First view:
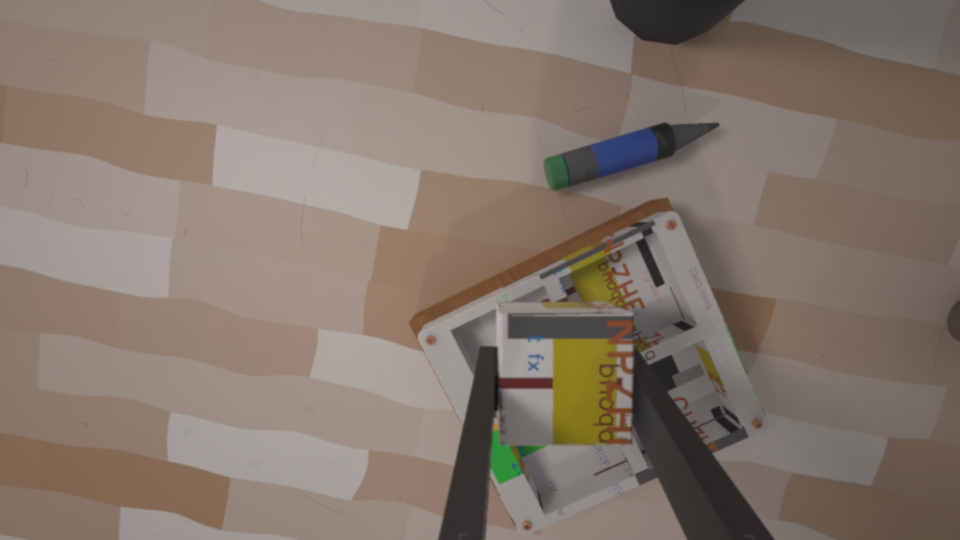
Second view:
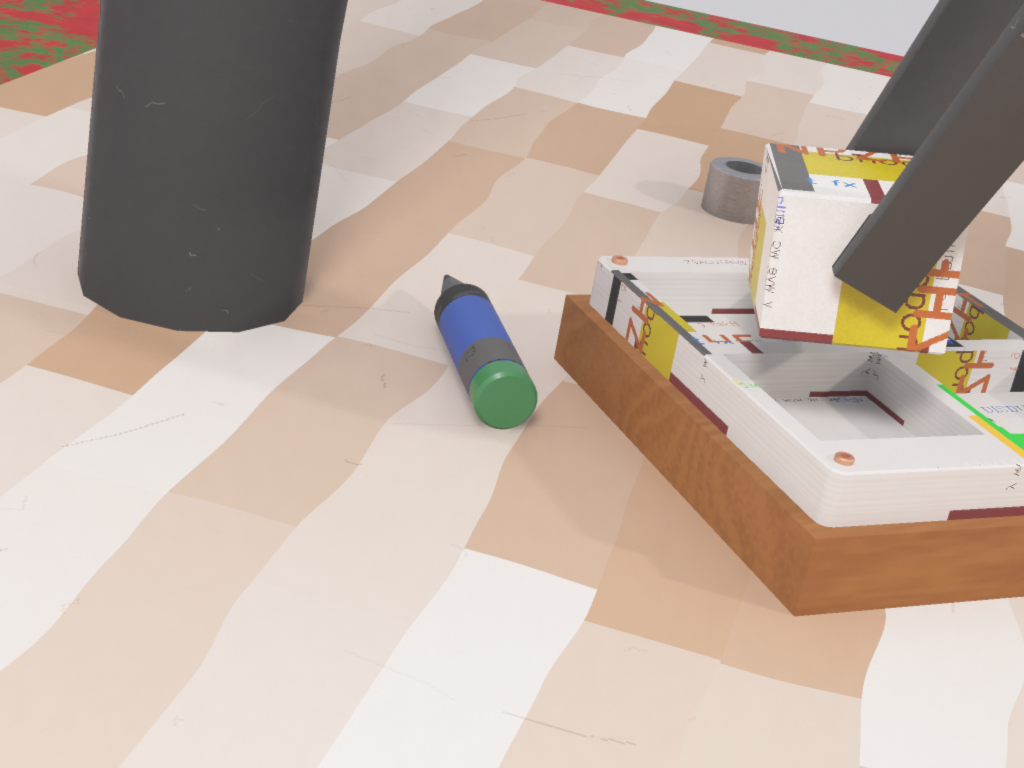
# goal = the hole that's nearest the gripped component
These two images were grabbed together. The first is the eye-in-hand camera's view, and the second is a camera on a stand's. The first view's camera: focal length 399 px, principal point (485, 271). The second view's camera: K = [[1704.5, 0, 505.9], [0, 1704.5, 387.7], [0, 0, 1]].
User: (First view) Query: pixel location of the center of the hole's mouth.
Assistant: (519, 353)

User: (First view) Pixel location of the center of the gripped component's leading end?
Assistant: (548, 353)

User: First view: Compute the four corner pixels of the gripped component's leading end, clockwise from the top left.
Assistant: (498, 303), (599, 303), (598, 403), (498, 404)

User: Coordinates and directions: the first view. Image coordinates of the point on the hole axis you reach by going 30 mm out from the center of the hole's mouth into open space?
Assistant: (525, 378)

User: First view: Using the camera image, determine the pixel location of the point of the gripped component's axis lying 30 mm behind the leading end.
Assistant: (562, 374)

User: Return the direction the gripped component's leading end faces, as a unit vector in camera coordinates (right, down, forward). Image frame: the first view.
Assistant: [0.00, -0.03, 1.00]

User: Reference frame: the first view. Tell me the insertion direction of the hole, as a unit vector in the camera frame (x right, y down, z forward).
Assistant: [0.01, -0.12, 0.99]

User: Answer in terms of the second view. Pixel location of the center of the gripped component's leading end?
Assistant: (840, 314)

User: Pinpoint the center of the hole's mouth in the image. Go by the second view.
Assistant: (850, 393)

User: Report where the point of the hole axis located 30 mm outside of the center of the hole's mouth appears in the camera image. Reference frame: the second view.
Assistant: (880, 283)

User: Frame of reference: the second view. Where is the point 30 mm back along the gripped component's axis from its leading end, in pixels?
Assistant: (859, 201)

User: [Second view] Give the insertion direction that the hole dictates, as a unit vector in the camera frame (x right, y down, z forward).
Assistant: [-0.16, 0.90, 0.41]

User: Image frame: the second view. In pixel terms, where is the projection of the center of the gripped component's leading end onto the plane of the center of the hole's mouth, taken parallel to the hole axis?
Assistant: (825, 372)

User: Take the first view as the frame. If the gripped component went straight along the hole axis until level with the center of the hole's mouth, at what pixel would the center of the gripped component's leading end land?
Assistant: (543, 342)

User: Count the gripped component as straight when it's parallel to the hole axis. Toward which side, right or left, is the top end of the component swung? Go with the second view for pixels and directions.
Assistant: left

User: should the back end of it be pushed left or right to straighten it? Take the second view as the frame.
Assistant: right

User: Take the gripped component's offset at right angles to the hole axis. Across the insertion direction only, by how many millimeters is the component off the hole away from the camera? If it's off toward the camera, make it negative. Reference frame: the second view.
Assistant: +9.8 mm

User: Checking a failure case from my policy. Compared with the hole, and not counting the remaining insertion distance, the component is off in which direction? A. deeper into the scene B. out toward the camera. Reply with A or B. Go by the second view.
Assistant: A

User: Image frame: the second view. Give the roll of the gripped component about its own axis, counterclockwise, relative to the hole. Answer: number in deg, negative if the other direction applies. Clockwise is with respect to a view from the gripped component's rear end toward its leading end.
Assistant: -26.1

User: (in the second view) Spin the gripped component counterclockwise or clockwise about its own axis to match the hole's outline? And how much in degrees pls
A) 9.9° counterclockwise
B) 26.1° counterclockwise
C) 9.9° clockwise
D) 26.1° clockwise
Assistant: B

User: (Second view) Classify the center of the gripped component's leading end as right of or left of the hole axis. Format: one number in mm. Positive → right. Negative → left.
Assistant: -7.4

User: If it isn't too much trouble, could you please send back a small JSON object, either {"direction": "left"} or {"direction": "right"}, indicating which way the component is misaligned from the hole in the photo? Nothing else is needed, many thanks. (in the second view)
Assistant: {"direction": "left"}

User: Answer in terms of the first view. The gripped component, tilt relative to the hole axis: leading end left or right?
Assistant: Left

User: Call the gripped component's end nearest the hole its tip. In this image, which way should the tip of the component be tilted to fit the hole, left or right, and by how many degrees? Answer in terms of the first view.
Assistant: Right, 2.2 degrees
